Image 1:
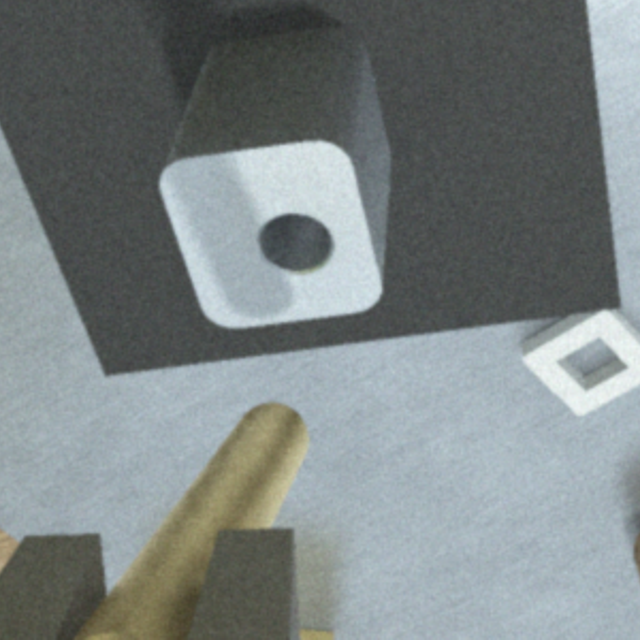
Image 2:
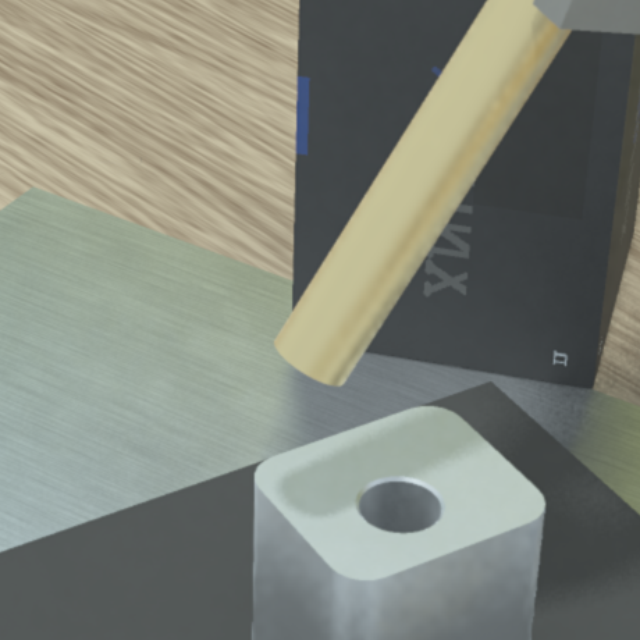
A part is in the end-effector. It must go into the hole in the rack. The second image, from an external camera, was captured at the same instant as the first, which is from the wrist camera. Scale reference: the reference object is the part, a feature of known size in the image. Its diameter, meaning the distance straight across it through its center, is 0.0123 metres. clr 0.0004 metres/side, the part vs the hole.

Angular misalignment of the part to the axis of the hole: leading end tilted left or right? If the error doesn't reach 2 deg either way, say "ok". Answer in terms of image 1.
Right

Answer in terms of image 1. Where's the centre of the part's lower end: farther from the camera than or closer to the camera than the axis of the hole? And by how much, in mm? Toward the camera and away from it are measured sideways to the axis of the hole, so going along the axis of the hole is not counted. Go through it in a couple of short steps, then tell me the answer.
Image 1: leading end at [271, 440], hole at [295, 244]
Image 2: leading end at [309, 361], hole at [400, 504]
Let g be the gap along the axis, d the offset away from image 1's camera, and s the offset to the right in image 1
s ≈ 1.8 mm
In image 1 it looks 32.0 mm out along the axis: 0.63 g + 0.78 d - 0.01 s = 32.0
In image 2 it looks 20.6 mm out along the axis: 0.77 g - 0.16 d - 0.61 s = 20.6
Solving: g = 31.4 mm, d = 15.7 mm
So: 15.7 mm farther

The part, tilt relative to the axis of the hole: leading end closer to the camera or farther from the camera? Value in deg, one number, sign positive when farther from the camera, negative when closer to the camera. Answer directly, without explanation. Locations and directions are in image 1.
32
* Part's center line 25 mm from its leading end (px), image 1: [241, 488]
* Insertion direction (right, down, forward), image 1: [-0.03, -0.49, 0.87]
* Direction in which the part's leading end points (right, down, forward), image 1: [-0.02, 0.05, 1.00]
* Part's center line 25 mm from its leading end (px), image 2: [395, 225]
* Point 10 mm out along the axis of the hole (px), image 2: [403, 455]
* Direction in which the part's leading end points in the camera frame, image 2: [-0.48, 0.81, 0.34]
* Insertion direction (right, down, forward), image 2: [0.02, 0.82, 0.57]
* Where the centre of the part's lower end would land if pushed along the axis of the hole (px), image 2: [304, 520]
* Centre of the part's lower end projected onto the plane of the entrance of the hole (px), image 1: [293, 311]

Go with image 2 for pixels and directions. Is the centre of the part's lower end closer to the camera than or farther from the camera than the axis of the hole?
Closer

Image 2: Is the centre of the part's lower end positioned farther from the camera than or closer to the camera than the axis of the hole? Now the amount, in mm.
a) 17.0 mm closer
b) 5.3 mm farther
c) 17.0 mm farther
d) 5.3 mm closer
d
